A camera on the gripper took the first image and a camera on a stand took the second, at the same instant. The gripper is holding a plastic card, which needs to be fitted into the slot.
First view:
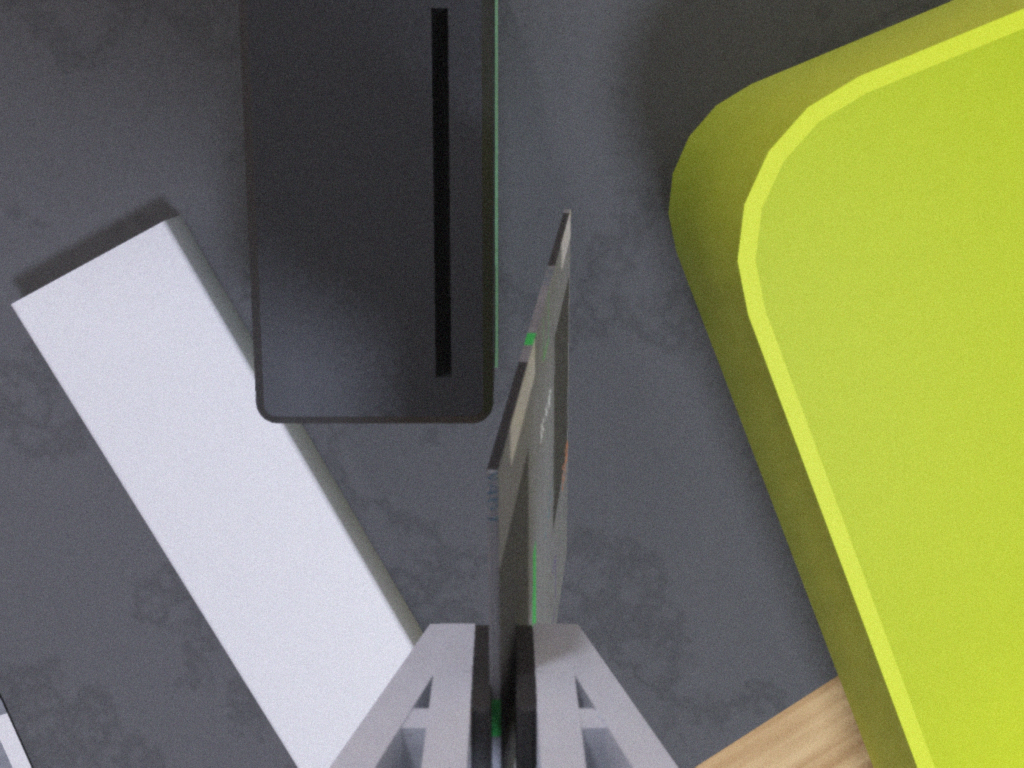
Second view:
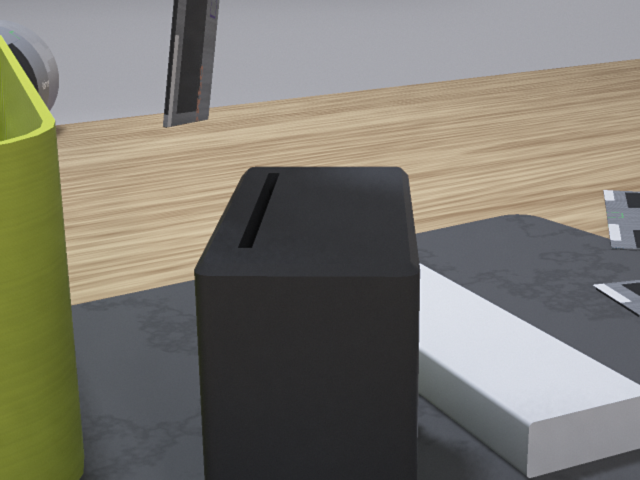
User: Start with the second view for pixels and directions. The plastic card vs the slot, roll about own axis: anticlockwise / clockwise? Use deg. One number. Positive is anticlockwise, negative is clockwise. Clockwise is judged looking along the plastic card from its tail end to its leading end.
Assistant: 0
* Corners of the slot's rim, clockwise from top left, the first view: (431, 7), (448, 8), (451, 377), (435, 377)
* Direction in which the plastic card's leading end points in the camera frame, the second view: [-0.11, 0.98, 0.15]
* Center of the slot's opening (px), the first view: (441, 198)
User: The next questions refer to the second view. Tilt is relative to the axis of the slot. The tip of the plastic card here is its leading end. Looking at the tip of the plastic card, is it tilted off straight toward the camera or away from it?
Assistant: Toward
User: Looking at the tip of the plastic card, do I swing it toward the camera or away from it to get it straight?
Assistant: Away
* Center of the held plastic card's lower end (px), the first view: (565, 388)
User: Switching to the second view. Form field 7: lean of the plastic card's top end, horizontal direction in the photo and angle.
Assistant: Right, 8°
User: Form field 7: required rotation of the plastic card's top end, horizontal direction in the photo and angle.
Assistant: Left, 8°
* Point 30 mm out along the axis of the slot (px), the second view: (256, 52)
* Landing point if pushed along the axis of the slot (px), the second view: (190, 173)
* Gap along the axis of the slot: 0.0114 m
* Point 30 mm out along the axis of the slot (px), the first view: (430, 215)
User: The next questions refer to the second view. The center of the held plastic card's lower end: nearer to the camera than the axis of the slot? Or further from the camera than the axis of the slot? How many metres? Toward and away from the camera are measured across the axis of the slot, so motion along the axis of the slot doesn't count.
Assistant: 0.0294 m further
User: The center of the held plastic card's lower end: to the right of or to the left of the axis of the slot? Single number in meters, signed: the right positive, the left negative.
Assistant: -0.0145
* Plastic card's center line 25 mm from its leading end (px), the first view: (552, 458)
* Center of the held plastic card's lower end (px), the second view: (188, 123)
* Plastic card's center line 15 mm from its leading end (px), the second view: (194, 54)
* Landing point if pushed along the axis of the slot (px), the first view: (562, 372)
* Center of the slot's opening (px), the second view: (261, 205)
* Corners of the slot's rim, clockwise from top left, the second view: (268, 172), (279, 172), (252, 247), (237, 247)
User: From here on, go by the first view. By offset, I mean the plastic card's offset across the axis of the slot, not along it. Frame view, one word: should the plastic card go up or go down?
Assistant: up
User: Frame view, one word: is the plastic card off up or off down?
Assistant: down
